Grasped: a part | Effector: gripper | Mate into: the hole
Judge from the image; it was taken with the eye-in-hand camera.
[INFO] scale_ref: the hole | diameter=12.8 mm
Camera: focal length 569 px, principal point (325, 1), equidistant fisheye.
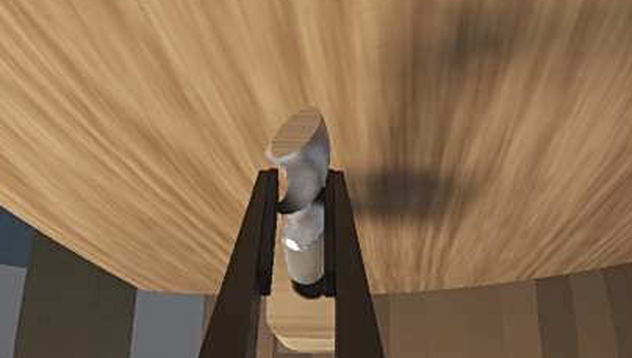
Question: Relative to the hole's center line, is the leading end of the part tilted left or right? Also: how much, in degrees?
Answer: left, 1°

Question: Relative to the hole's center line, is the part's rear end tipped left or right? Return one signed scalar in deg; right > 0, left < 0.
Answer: 1

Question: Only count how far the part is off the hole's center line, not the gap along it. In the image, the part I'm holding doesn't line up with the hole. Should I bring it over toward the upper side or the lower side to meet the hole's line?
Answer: lower

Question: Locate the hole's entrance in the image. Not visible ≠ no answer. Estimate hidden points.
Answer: (311, 280)

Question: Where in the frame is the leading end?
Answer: (306, 267)

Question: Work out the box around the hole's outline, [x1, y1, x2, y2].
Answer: [293, 263, 329, 298]

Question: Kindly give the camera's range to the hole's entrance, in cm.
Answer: 20.4 cm

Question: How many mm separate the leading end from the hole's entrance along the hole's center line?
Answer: Unclear from nearly end-on: roughly 0 to 13 mm. A look from the side would settle it.

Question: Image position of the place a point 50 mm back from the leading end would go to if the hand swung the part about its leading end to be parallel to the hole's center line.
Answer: (298, 223)

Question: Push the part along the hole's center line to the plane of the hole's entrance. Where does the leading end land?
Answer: (307, 271)

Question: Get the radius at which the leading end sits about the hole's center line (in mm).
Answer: 3.7 mm
